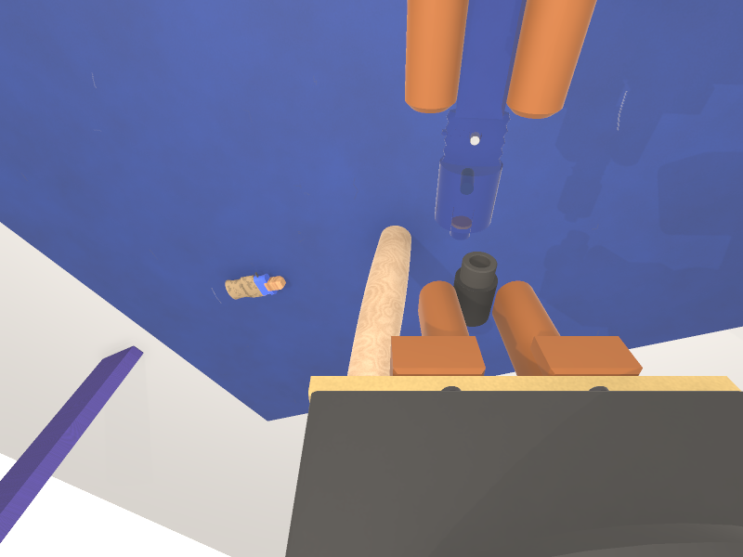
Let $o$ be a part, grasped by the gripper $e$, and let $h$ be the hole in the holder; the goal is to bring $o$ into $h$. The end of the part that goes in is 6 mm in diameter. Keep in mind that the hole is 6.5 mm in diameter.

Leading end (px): [459, 234]
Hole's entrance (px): [479, 260]
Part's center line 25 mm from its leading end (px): [471, 157]
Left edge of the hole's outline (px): [469, 259]
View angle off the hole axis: 53°
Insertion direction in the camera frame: [0.03, 0.75, 0.66]
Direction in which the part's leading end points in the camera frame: [0.03, 0.75, 0.66]
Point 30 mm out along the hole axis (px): [498, 174]
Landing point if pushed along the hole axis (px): [456, 257]
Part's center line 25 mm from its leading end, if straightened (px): [471, 157]
